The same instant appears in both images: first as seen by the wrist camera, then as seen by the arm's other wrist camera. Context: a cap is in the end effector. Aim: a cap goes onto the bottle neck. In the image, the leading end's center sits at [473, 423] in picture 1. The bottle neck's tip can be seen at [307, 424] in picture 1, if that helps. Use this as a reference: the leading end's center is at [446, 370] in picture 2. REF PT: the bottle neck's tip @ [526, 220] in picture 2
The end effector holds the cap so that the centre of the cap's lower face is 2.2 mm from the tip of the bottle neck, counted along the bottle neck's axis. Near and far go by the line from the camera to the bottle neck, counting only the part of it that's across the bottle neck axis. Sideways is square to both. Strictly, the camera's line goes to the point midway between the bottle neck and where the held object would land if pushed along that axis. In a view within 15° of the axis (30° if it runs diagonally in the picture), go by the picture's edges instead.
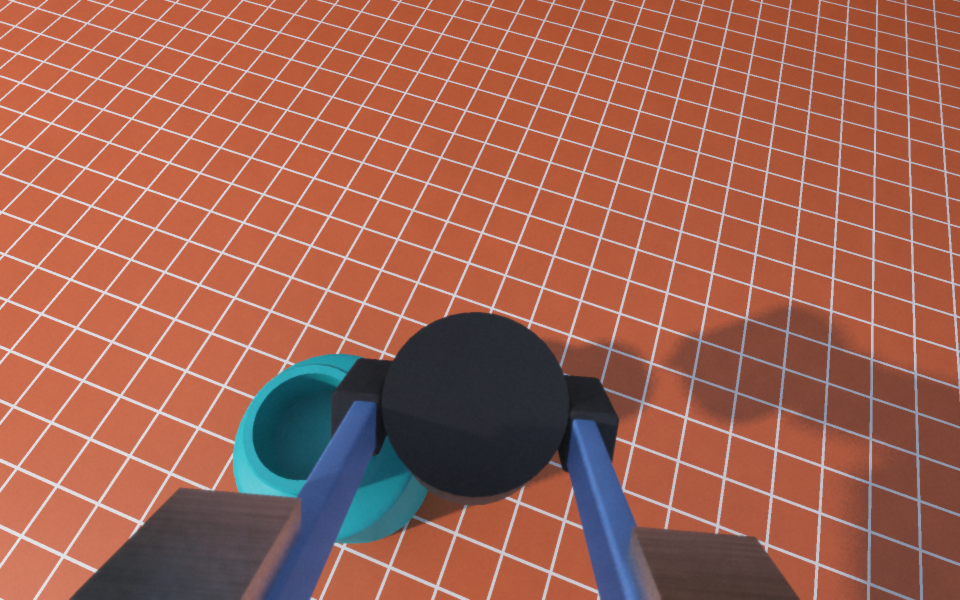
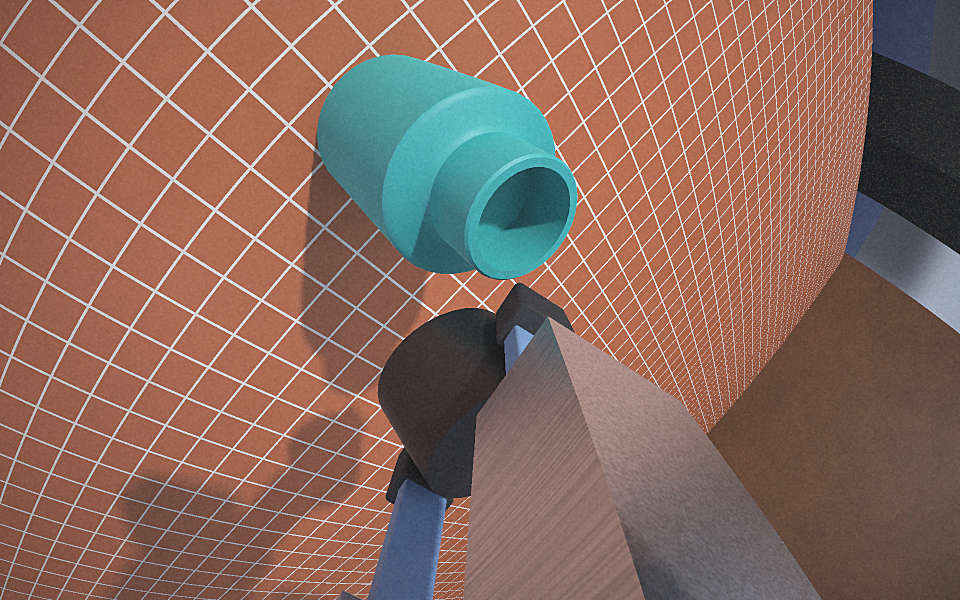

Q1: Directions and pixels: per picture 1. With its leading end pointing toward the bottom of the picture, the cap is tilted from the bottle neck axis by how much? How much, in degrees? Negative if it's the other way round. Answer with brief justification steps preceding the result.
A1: Leading end at [473, 423]
20 mm back along its center line: [475, 402]
If it were straight, that would be at [475, 401]
The difference has a component of 1.1 px toward the bottom of the picture
At about 5.03 px/mm, that's 1.1 / 5.03 = 0.2 mm
Its tail end leans asin(0.2 / 20) = 1° that way, so its leading end points toward the top of the picture
Answer: -1

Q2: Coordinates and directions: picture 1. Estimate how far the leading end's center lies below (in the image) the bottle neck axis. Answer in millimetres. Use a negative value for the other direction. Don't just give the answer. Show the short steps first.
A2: Leading end at [473, 423], bottle neck at [307, 424]
Gap along the axis ≈ 2.2 mm
Pushed straight on, it lands at [473, 425]
Its miss has a component of 0.3 px toward the bottom of the picture
Scale that way ≈ 4.29 px/mm
Offset = 0.3 / 4.29 = 0.1 mm
Answer: 0.1

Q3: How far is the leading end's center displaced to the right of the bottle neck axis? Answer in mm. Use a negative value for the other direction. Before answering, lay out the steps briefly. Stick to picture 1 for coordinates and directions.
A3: Leading end at [473, 423], bottle neck at [307, 424]
Gap along the axis ≈ 2.2 mm
Pushed straight on, it lands at [473, 425]
Its miss has a component of 166.4 px to the right
Scale that way ≈ 4.26 px/mm
Offset = 166.4 / 4.26 = 39.1 mm
Answer: 39.1
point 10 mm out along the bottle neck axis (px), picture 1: [293, 414]
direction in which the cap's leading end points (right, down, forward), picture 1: [-0.03, 0.43, 0.90]
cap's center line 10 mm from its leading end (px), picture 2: [468, 398]
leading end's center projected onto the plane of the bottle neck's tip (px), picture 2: [442, 364]
